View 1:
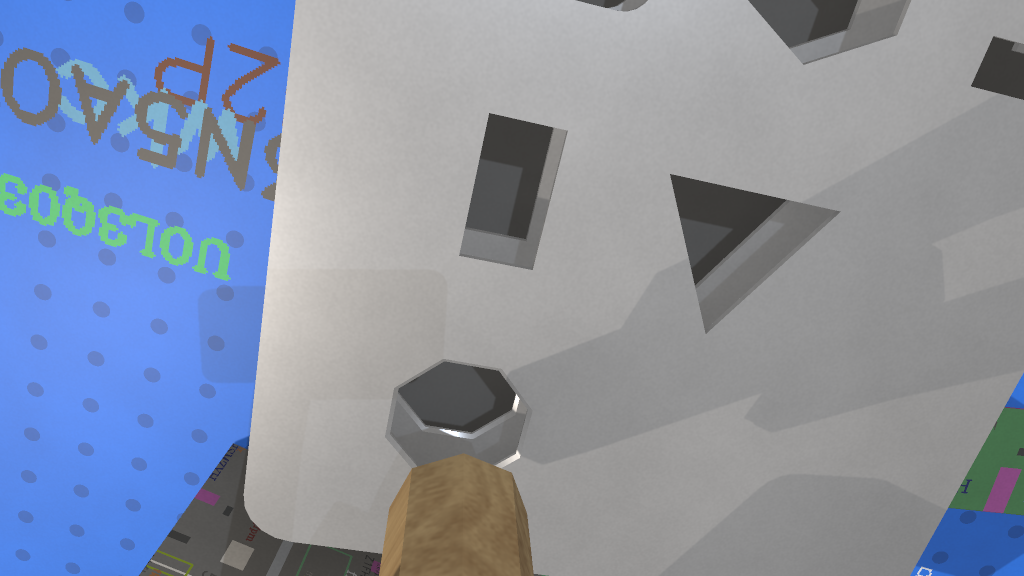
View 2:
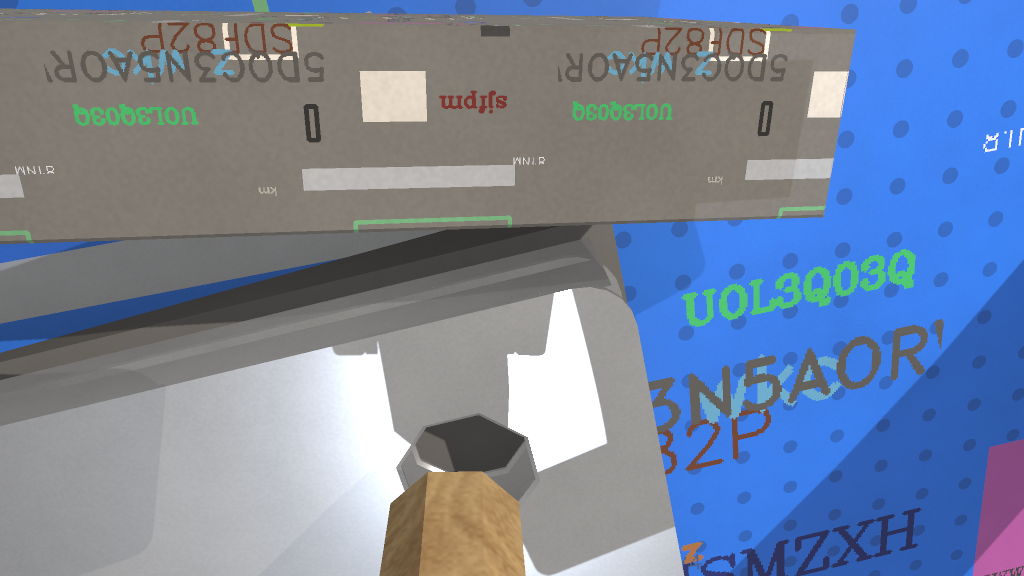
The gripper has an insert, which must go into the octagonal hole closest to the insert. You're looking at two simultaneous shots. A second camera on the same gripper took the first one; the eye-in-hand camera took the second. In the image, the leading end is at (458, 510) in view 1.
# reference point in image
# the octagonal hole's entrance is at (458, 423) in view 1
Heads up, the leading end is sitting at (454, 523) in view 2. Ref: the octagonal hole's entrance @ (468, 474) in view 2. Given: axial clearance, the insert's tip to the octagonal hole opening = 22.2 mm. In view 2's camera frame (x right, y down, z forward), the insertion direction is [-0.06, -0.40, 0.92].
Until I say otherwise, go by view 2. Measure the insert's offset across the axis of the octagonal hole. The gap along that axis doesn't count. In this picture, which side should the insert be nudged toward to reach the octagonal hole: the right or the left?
It should be nudged toward the right.
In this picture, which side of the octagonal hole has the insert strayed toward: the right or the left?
It has strayed toward the left.
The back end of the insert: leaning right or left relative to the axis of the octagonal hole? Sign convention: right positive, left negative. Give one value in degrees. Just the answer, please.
0.0
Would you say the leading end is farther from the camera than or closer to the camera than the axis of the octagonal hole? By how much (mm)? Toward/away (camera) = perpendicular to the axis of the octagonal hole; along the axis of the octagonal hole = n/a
Closer, 4.8 mm
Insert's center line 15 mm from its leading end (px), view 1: (457, 566)
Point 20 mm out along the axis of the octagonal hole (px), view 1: (457, 480)
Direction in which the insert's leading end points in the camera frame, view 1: [-0.06, -0.40, 0.92]
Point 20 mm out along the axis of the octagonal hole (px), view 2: (468, 535)
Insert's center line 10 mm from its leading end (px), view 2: (453, 560)
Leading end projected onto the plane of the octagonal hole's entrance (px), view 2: (456, 457)
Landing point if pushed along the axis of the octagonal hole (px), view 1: (460, 445)
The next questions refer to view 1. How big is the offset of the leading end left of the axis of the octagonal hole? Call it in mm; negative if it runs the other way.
-0.4
